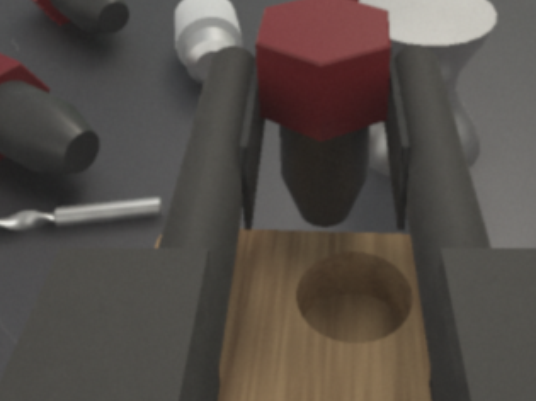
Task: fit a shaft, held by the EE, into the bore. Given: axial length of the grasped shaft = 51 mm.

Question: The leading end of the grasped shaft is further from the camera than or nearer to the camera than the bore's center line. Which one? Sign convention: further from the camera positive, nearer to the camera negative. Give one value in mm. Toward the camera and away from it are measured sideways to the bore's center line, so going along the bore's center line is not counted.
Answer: 26.0
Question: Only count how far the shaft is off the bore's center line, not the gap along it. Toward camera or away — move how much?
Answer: 26.0 mm toward the camera.
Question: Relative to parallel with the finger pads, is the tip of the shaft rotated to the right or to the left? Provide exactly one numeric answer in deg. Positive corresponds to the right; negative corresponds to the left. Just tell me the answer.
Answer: 0
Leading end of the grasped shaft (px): (324,209)
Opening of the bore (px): (354,294)
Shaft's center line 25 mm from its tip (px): (324,126)
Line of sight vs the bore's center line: 42°
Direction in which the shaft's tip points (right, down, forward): [0.00, 0.87, 0.49]
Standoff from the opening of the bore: 0.2 mm
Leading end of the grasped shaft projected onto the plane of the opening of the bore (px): (324,210)
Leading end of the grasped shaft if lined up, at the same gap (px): (354,293)
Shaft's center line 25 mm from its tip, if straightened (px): (324,126)
